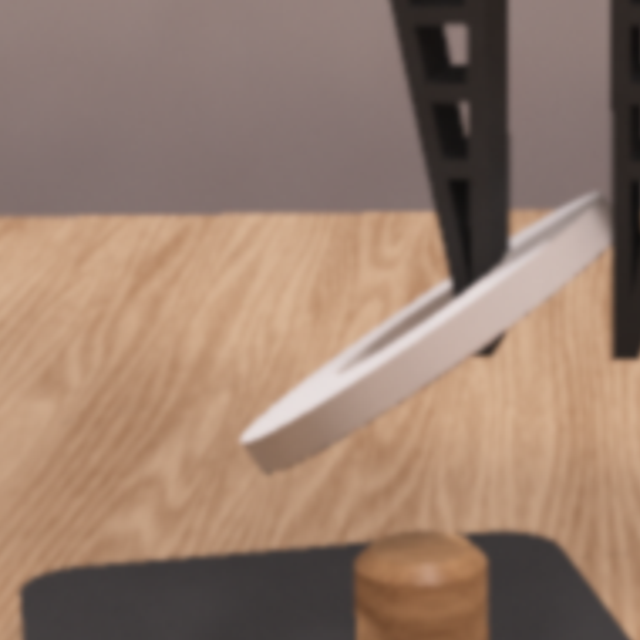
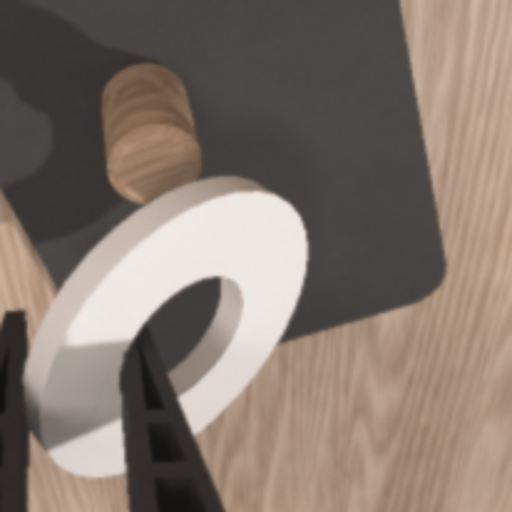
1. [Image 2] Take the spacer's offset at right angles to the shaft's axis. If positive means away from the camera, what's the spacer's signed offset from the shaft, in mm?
+17.5 mm

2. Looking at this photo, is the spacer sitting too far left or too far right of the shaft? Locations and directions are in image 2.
It's sitting too far left.

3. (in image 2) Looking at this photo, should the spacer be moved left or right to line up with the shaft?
It should be moved right.

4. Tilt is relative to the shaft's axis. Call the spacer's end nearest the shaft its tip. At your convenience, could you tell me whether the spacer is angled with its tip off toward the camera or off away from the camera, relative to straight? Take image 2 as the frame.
Toward

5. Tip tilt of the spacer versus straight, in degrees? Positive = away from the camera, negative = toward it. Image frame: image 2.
-8°

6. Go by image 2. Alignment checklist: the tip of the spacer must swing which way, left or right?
right

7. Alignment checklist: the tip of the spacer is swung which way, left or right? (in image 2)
left
